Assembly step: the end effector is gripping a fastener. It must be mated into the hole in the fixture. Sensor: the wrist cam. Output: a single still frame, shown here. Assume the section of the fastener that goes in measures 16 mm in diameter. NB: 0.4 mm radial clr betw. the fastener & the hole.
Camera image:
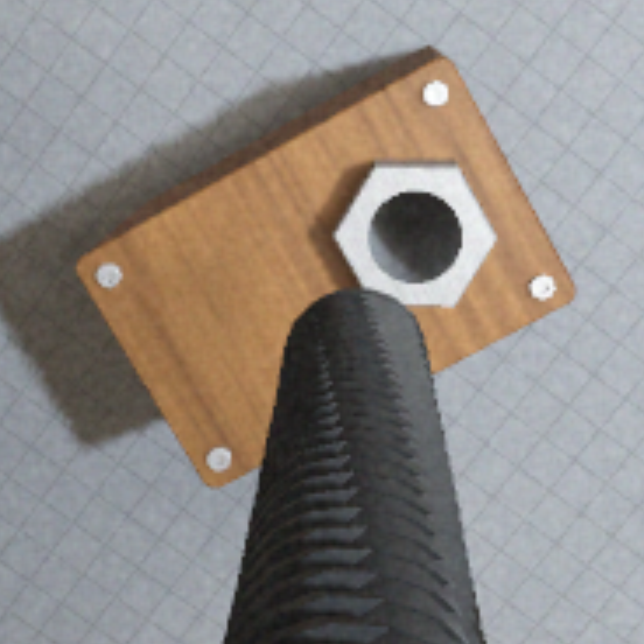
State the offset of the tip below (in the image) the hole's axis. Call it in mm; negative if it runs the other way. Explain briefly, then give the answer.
Tip at (356, 354), hole at (415, 237)
Gap along the axis ≈ 78.4 mm
Pushed straight in, it lands at (365, 222)
Its miss has a component of 14.4 px toward the top of the picture
Scale that way ≈ 5.54 px/mm
Offset = 14.4 / 5.54 = 2.6 mm
Answer: -2.6

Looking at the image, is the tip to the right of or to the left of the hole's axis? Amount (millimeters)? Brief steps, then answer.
Tip at (356, 354), hole at (415, 237)
Gap along the axis ≈ 78.4 mm
Pushed straight in, it lands at (365, 222)
Its miss has a component of 49.6 px to the left
Scale that way ≈ 5.65 px/mm
Offset = 49.6 / 5.65 = 8.8 mm
Answer: 8.8 mm left

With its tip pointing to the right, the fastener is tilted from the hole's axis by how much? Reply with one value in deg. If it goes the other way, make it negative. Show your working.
Tip at (356, 354)
50 mm back along its center line: (354, 585)
If it were straight, that would be at (340, 577)
The difference has a component of 13.3 px to the right
At about 14.89 px/mm, that's 13.3 / 14.89 = 0.9 mm
Its tail end leans asin(0.9 / 50) = 1° that way, so its tip points to the left
Answer: -1

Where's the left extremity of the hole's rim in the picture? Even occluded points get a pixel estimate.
(367, 237)

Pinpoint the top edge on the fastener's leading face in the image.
(356, 291)

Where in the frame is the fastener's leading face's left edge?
(290, 354)

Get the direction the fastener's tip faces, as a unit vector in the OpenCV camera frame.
[0.01, -0.16, 0.99]

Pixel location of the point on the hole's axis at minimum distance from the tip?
(436, 378)
